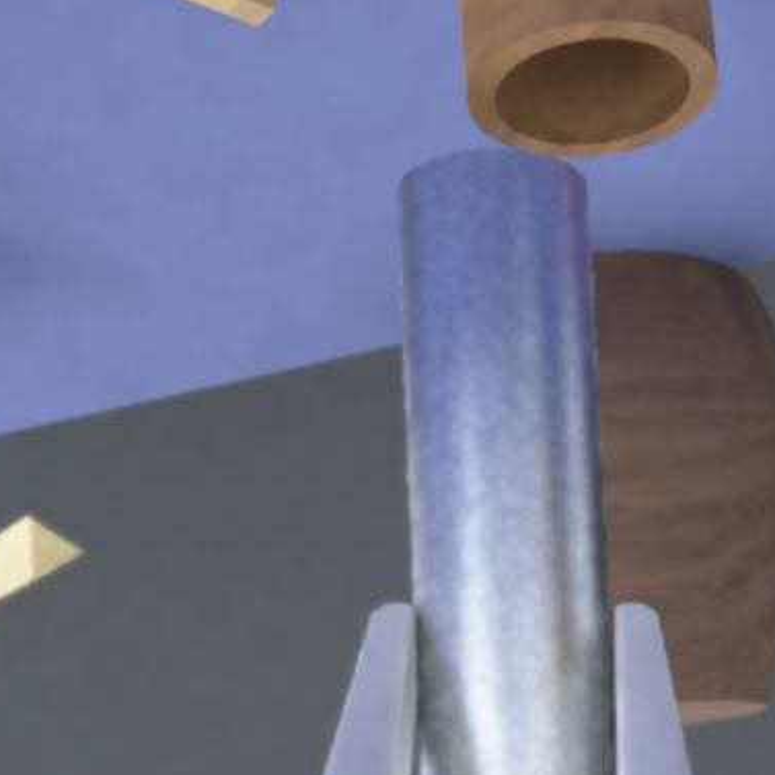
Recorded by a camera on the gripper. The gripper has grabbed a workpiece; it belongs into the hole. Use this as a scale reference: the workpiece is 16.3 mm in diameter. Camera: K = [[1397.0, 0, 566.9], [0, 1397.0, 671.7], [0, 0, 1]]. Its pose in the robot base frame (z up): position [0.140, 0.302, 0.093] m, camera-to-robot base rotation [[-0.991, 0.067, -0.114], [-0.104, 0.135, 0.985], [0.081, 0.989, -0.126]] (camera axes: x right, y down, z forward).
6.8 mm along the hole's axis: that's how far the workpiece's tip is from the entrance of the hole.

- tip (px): (492, 193)
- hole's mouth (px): (592, 95)
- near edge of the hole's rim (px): (591, 39)
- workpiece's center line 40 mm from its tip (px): (515, 659)
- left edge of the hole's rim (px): (494, 104)
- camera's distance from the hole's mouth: 12.7 cm
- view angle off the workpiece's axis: 65.7°
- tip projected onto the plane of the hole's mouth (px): (486, 118)
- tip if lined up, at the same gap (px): (599, 171)

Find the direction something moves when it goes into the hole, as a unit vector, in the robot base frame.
[0.00, 0.00, -1.00]

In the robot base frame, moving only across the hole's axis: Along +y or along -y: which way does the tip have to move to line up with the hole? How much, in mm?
-y, 3.3 mm

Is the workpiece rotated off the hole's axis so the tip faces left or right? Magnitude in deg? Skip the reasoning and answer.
right, 1.7°

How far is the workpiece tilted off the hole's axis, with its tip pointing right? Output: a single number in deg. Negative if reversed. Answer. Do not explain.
1.7

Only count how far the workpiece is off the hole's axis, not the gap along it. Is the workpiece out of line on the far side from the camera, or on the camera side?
On the far side from the camera, 2.1 mm.

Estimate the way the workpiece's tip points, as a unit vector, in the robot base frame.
[-0.03, -0.04, -1.00]

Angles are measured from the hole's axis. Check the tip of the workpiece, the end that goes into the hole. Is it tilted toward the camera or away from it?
Toward the camera

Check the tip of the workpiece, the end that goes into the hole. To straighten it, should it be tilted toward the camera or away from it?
Away from it
